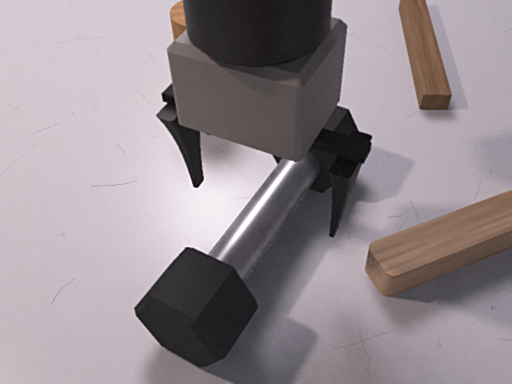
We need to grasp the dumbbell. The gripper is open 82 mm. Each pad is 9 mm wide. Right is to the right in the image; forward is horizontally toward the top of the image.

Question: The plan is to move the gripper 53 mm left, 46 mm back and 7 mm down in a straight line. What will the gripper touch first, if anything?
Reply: The dumbbell
